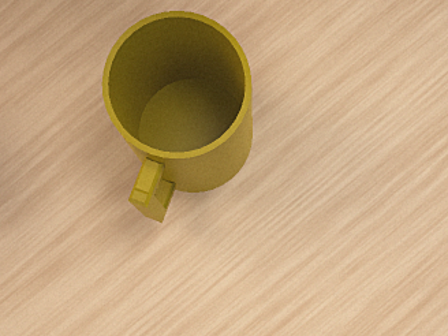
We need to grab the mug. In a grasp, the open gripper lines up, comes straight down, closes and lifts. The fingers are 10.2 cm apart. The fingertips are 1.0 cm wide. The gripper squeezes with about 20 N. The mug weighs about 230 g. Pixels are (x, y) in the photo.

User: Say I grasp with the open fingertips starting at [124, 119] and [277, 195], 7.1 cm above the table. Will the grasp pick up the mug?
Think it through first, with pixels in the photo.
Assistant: Way in: a finger hits the mug at [111, 114].
Answer: No.
